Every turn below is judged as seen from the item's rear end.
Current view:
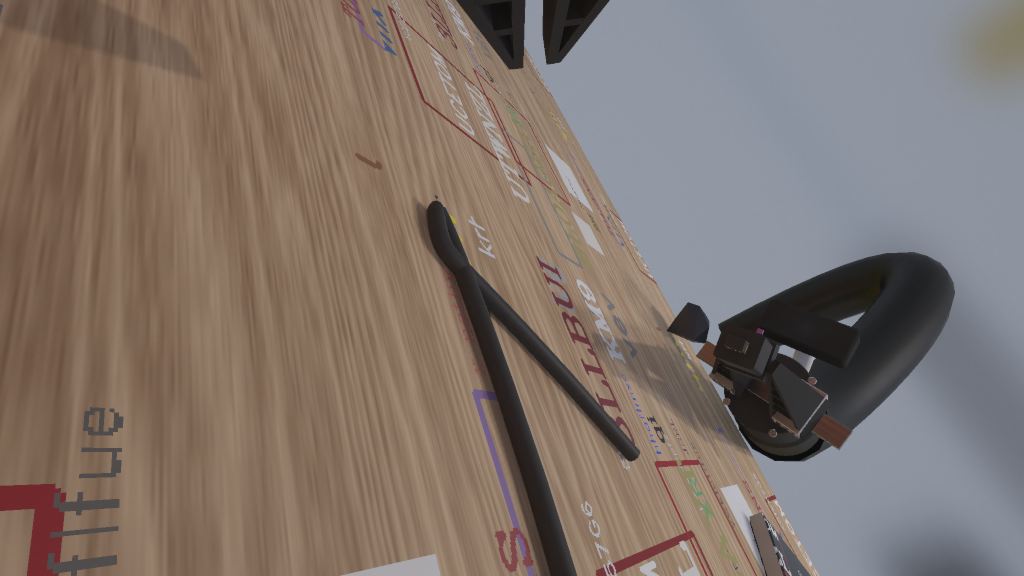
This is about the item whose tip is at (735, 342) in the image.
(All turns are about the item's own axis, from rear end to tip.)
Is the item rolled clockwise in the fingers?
Yes
